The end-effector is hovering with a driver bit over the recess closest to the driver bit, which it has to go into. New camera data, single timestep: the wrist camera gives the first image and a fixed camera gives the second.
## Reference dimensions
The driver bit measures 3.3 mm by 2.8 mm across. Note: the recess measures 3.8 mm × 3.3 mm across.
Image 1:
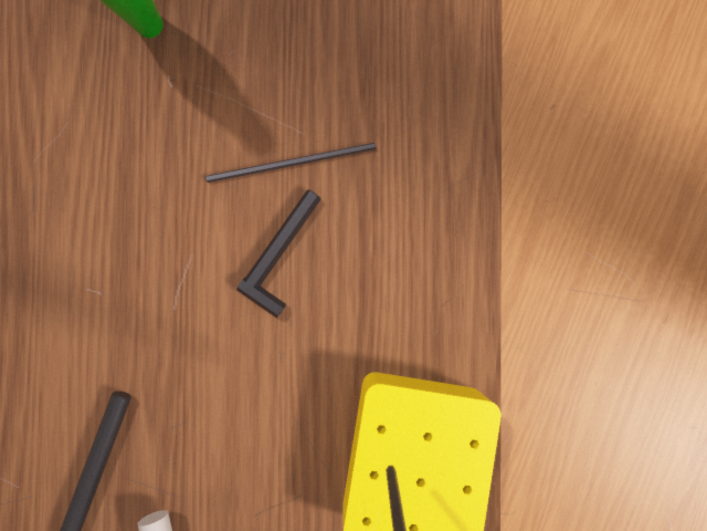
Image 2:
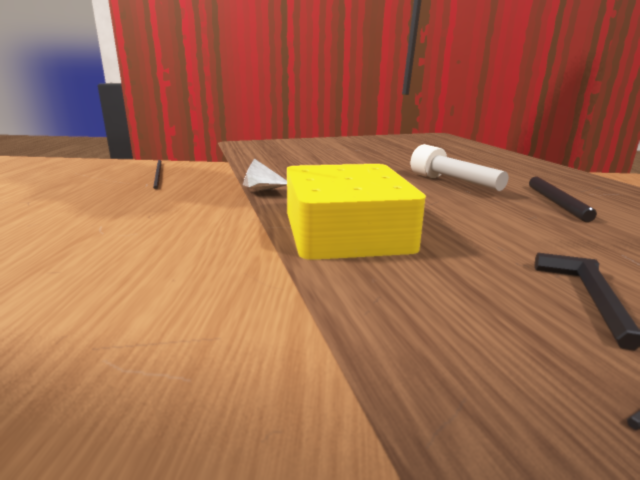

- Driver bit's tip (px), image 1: (390, 469)
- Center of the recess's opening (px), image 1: (381, 429)
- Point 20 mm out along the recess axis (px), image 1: (385, 446)
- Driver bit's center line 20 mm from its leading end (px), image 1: (394, 496)
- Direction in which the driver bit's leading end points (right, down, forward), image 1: [0.02, 0.04, 1.00]
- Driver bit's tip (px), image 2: (405, 94)
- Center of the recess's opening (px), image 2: (397, 187)
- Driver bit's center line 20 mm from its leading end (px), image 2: (412, 42)
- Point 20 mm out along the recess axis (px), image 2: (401, 143)
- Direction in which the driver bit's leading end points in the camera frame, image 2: [-0.06, 0.92, 0.38]
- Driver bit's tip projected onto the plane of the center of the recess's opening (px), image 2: (397, 187)
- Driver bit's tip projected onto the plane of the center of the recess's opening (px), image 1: (380, 430)
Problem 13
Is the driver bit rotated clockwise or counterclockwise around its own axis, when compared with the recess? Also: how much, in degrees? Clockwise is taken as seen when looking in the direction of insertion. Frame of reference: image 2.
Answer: Hard to tell from this view: somewhere between 3 deg clockwise and 29 deg counterclockwise. I'd look again from closer, or from another side.
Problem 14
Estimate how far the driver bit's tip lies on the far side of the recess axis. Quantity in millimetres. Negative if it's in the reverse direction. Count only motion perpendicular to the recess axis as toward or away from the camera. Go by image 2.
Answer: 1
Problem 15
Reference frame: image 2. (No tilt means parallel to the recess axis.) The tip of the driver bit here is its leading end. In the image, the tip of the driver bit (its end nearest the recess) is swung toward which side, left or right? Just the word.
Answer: left
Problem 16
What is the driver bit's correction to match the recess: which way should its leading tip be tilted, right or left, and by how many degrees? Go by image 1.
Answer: Left, 2 degrees
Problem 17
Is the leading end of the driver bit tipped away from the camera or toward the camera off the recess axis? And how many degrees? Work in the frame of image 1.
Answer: 1 deg away
